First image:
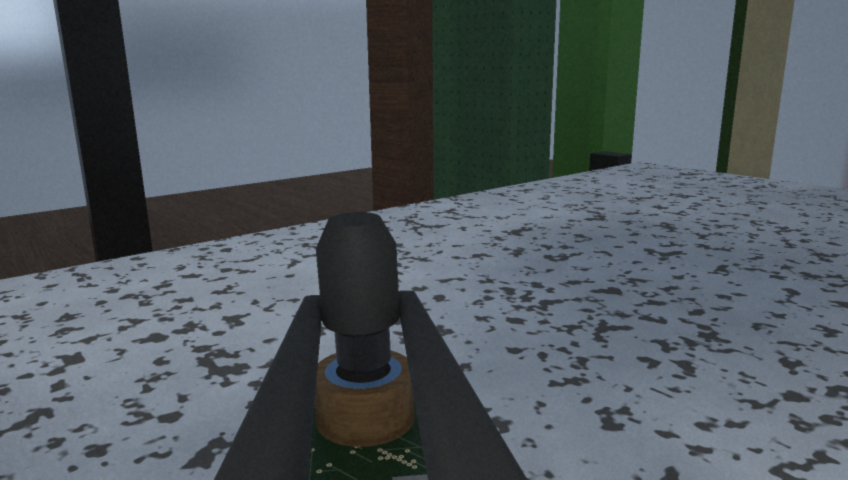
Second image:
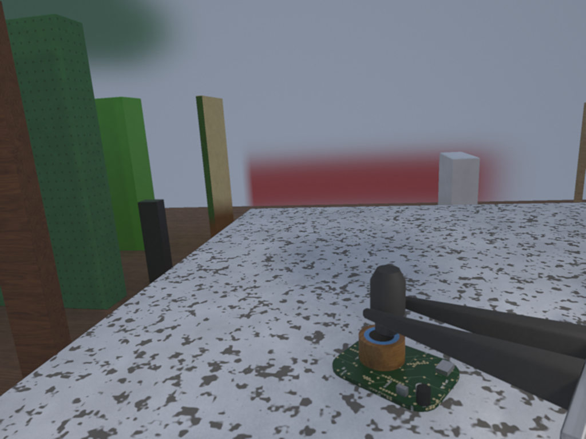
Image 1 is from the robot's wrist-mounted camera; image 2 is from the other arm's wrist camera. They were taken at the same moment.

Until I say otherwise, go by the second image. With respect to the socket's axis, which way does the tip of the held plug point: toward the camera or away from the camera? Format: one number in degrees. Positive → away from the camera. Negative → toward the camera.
2
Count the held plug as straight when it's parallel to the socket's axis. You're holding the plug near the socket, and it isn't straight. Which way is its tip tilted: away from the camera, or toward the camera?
away
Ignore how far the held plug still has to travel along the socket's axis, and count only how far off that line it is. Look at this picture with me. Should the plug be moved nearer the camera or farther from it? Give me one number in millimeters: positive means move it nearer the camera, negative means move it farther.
-1.5 mm
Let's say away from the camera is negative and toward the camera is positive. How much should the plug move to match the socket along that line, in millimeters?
-1.5 mm
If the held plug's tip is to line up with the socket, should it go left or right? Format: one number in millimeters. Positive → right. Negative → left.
-3.3
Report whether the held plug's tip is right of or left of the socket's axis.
Right
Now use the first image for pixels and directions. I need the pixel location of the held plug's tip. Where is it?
(364,365)
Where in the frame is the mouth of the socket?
(363,369)
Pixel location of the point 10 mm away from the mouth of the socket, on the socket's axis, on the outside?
(362,335)
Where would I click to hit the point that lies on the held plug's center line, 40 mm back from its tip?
(354,221)
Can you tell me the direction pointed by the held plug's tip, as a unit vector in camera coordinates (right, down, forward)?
[0.03, 0.95, 0.31]
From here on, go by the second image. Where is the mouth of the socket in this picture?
(381,335)
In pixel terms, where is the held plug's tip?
(387,332)
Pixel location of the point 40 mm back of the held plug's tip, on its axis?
(388,270)
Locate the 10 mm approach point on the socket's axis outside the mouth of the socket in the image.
(381,320)
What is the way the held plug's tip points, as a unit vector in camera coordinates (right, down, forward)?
[0.05, 0.96, 0.27]
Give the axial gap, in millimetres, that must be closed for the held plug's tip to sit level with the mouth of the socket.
3.1 mm
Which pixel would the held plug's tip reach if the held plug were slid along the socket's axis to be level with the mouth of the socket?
(387,336)
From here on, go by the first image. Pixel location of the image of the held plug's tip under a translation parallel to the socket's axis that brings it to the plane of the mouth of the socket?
(364,375)
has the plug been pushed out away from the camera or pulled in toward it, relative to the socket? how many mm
pulled in toward the camera, 3.6 mm
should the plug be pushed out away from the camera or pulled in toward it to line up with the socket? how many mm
pushed out away from the camera, 3.6 mm
